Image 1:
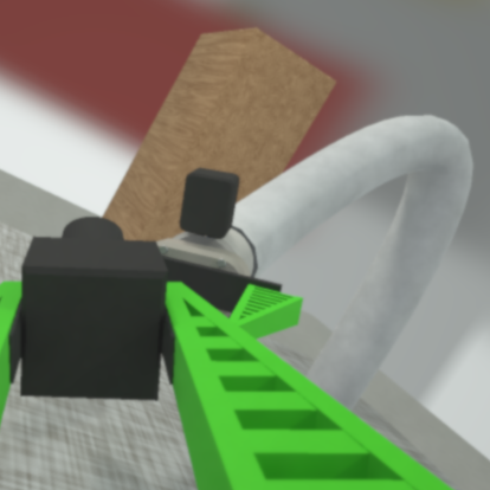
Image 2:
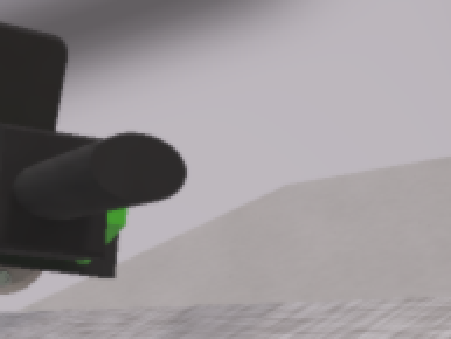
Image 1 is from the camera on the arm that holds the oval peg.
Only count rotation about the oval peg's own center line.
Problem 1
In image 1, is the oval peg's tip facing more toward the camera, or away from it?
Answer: Away

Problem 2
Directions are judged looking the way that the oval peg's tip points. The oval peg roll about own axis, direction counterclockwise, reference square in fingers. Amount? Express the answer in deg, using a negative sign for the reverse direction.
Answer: -1.9

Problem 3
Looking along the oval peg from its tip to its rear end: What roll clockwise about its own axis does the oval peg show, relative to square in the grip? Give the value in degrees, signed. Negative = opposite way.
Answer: -1.9

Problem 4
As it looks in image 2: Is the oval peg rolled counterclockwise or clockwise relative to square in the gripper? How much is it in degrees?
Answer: Counterclockwise, 1.9°
